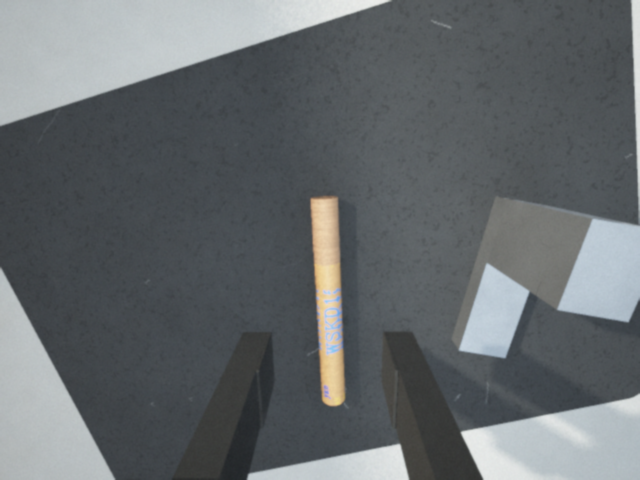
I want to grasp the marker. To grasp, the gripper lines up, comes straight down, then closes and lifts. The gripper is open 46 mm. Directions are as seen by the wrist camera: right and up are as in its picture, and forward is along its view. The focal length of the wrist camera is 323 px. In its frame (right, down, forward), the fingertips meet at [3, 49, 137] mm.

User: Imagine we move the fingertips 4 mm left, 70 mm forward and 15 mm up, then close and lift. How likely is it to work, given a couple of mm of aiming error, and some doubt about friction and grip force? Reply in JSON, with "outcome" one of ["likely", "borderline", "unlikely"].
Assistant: {"outcome": "likely"}
